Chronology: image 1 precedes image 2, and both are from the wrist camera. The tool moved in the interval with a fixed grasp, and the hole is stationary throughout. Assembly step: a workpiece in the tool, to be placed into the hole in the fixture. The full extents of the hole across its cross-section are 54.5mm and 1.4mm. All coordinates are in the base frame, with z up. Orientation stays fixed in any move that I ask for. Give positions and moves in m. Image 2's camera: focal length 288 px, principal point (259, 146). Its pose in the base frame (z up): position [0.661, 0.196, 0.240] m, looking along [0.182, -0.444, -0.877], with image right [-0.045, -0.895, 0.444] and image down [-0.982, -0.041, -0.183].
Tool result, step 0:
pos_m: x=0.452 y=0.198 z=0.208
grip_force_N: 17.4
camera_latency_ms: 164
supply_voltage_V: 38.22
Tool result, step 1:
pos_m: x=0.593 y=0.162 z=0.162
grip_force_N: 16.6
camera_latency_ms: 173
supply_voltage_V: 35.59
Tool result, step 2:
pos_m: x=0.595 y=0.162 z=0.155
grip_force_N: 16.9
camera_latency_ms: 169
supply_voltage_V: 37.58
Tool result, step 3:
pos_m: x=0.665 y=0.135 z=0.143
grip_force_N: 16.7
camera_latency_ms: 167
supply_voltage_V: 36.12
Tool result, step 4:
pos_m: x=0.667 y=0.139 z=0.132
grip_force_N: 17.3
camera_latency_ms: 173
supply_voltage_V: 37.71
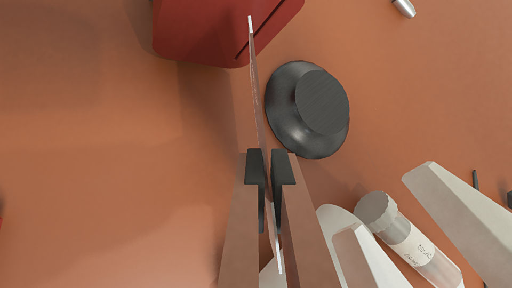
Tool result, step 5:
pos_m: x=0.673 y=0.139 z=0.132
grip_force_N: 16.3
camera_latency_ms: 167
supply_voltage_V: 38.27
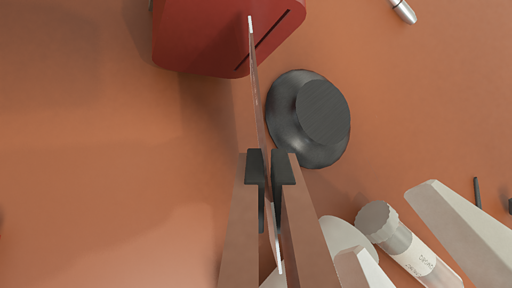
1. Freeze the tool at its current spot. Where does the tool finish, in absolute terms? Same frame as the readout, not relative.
x=0.673 y=0.139 z=0.132
